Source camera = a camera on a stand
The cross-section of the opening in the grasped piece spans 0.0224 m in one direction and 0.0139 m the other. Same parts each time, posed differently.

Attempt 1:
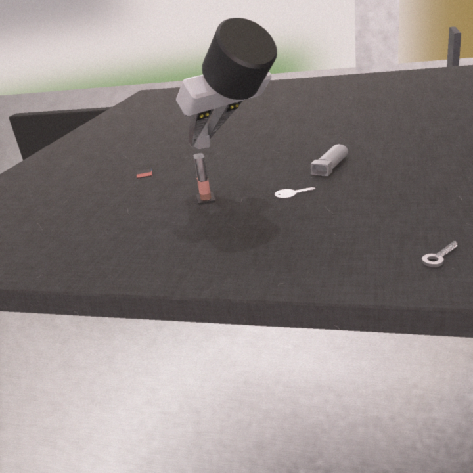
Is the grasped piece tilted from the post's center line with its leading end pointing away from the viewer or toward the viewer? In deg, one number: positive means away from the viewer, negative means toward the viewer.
-0.3
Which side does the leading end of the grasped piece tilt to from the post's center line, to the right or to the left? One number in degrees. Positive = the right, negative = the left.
-5.2
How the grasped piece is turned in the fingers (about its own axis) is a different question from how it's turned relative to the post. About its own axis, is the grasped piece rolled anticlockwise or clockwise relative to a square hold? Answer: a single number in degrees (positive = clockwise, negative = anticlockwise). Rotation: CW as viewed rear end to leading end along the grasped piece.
6.9
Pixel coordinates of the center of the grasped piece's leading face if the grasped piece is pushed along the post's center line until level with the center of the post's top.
(201, 151)
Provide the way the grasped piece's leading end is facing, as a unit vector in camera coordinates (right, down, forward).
[0.03, 0.89, 0.45]

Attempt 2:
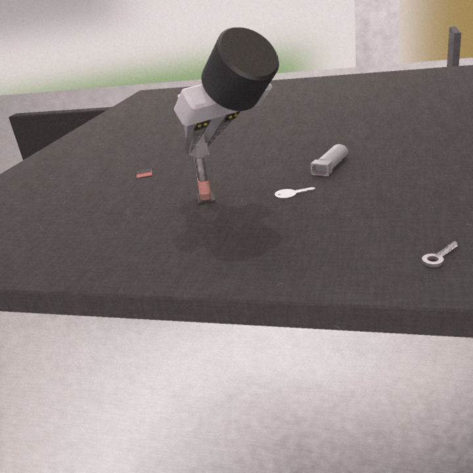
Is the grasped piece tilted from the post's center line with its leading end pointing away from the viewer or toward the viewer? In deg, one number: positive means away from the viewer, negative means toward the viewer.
2.3
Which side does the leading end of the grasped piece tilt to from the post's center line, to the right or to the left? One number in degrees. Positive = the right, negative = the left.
1.7
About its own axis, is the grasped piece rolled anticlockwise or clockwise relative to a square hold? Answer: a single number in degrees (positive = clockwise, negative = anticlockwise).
-0.1
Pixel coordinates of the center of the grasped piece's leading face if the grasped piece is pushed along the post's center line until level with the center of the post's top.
(198, 156)
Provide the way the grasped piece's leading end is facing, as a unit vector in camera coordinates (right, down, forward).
[0.15, 0.85, 0.50]

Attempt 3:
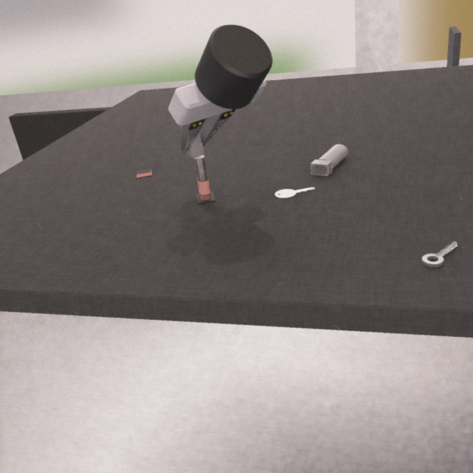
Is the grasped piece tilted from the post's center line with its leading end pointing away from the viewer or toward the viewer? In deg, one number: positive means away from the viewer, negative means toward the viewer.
5.4
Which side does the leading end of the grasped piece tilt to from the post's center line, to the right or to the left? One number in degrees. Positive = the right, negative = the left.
1.0
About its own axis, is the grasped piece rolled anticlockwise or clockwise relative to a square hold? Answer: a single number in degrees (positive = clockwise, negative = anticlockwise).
13.0
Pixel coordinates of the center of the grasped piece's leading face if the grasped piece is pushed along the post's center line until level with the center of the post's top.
(195, 157)
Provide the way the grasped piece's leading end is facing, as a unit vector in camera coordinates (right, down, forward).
[0.13, 0.83, 0.55]

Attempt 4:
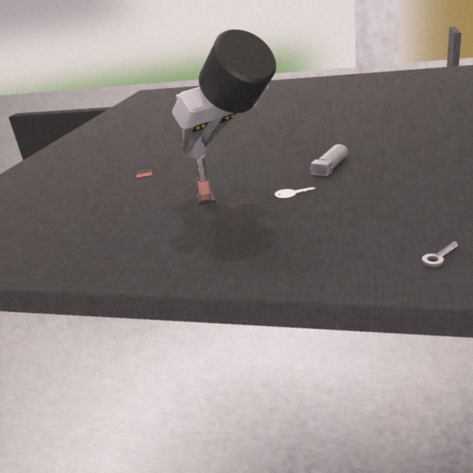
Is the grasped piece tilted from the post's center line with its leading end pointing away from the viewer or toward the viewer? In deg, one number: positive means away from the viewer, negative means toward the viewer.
-0.3
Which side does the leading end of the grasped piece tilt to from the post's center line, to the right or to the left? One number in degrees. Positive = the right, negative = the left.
-0.3
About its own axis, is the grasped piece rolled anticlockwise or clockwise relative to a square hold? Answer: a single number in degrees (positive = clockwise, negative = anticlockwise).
0.0
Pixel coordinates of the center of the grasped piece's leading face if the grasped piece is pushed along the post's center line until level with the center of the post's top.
(195, 156)
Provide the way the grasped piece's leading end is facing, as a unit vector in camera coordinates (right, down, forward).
[0.12, 0.88, 0.46]

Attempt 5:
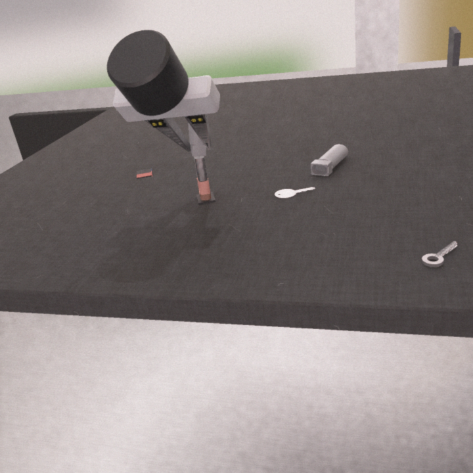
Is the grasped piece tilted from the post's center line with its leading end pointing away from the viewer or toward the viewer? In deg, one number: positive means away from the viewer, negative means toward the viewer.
0.9
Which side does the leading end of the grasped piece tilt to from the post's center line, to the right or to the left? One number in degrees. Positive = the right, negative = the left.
-6.2
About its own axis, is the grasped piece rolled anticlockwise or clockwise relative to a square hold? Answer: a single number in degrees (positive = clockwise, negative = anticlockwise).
-26.0
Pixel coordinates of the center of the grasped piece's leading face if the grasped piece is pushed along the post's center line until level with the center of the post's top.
(198, 156)
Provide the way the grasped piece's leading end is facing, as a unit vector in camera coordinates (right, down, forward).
[0.01, 0.88, 0.47]

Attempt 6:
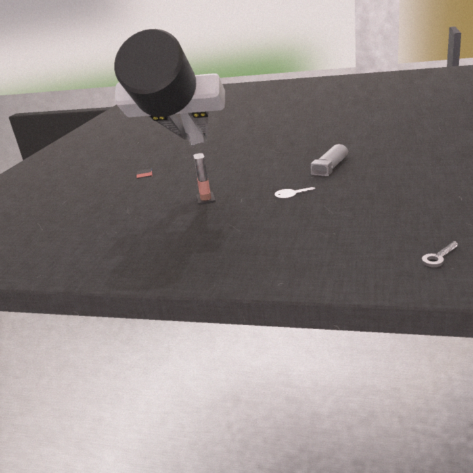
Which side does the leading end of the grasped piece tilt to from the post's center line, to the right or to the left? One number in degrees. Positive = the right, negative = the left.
5.5
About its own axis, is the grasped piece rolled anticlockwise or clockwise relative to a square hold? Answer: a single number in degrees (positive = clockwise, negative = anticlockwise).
-23.0
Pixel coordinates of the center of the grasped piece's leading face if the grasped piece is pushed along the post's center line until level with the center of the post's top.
(198, 156)
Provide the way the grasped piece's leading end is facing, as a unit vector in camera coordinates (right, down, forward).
[0.22, 0.86, 0.46]

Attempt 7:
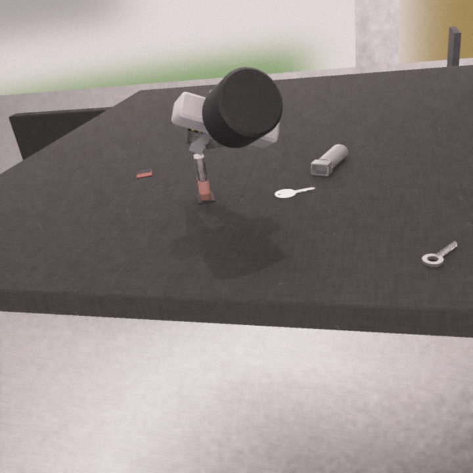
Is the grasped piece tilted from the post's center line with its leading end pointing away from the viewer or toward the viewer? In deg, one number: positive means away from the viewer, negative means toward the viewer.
12.7
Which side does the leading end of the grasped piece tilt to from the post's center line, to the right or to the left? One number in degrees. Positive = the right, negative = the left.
-26.7
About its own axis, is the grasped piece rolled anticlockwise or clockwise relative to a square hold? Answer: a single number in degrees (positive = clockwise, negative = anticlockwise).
18.9
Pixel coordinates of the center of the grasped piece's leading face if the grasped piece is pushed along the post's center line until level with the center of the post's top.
(198, 157)
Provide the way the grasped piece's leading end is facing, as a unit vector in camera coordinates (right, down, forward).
[-0.36, 0.75, 0.56]

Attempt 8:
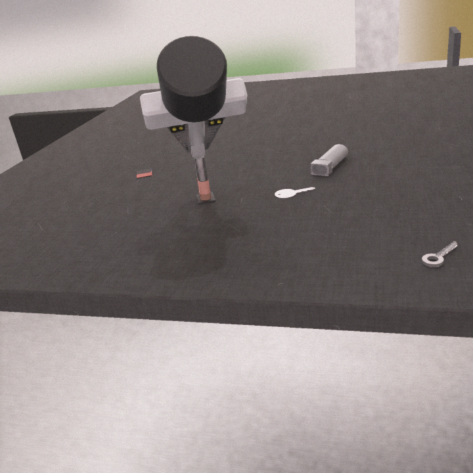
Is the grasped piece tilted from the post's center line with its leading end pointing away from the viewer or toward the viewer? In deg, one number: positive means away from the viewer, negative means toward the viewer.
0.0
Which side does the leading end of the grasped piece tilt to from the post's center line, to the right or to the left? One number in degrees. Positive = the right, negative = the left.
0.0
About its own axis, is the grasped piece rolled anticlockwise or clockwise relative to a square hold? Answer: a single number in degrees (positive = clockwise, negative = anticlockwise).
0.0
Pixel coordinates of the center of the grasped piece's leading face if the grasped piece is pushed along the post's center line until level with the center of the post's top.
(198, 156)
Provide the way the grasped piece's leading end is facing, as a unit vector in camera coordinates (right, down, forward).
[0.12, 0.88, 0.46]
